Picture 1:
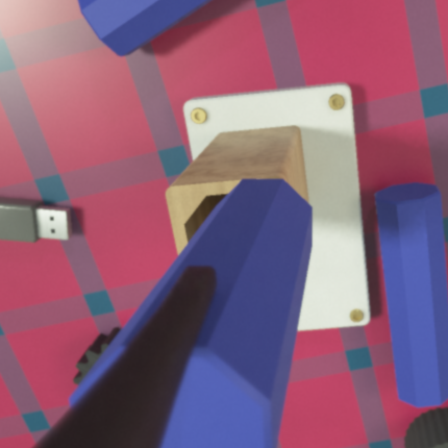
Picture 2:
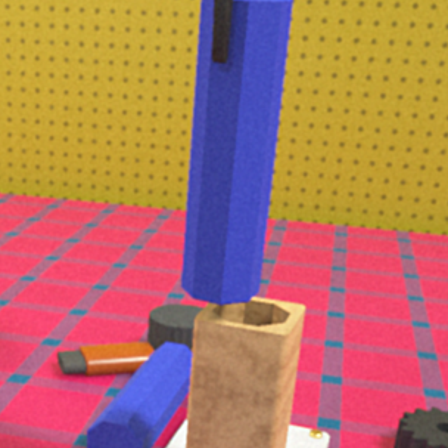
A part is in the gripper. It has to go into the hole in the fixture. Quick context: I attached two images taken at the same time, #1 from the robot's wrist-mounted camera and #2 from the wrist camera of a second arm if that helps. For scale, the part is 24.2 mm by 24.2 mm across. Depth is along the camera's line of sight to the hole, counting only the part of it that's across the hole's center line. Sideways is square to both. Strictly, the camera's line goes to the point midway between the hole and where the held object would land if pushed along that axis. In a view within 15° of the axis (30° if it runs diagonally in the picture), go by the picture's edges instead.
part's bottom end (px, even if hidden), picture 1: [265, 224]
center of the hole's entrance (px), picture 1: [233, 238]
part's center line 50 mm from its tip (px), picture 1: [230, 304]
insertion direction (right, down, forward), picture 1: [0.01, -0.39, 0.92]
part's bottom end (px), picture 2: [219, 291]
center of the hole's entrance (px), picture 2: [251, 312]
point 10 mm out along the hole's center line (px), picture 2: [254, 284]
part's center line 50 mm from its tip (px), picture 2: [233, 139]
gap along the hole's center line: 7.4 mm
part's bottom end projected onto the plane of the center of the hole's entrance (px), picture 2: [217, 312]
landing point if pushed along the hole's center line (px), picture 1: [268, 215]
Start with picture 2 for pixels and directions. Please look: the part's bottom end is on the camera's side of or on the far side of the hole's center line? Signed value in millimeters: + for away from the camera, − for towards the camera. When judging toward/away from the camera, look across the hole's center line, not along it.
-3.1
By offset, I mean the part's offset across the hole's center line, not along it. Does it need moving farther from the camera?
Yes.
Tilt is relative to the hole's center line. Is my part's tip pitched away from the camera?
Yes.
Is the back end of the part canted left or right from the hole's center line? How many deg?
0 degrees
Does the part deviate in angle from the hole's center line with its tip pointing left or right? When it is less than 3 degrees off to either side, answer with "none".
none
